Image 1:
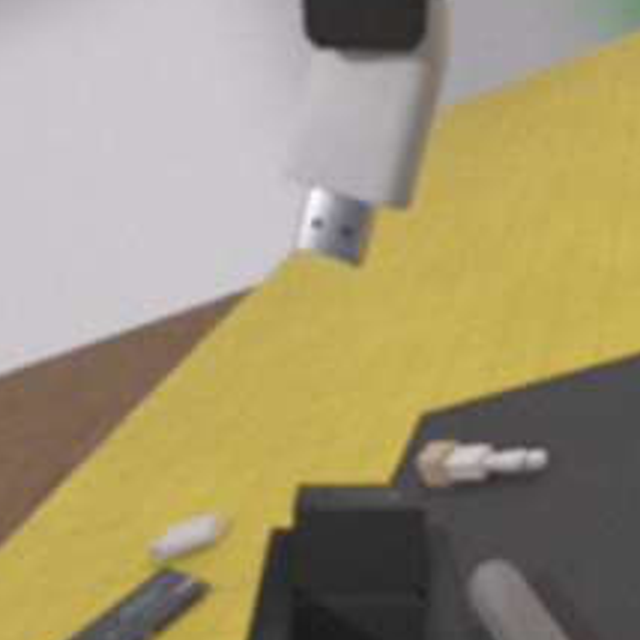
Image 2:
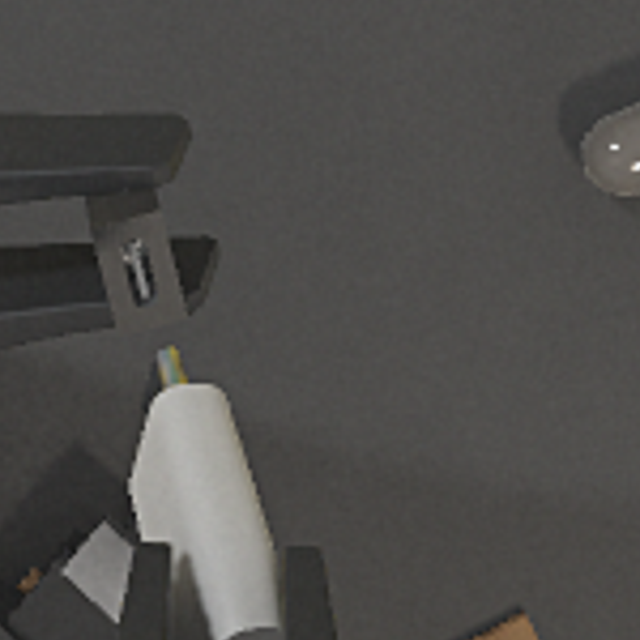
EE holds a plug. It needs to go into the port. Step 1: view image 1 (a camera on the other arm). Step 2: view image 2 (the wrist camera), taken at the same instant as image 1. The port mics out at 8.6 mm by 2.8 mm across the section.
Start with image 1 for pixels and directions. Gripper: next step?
Tilt the plug's rear end 15° to the left, pivoting on its leading end. Turn it 22° anticlockwise, as seen from its rear end. Move the plug 3.4 mm to the right. Then slide it straight in.
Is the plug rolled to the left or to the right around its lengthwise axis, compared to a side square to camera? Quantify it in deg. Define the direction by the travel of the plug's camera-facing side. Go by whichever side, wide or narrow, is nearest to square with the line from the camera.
22° left
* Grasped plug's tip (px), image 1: (327, 258)
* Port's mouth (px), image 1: (358, 494)
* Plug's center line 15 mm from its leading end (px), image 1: (363, 123)
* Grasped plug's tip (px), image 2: (159, 379)
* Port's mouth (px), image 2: (139, 274)
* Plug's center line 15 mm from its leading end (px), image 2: (196, 514)
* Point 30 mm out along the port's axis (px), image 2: (175, 443)
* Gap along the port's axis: 24.9 mm
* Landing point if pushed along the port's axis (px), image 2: (132, 247)
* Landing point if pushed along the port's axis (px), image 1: (327, 494)
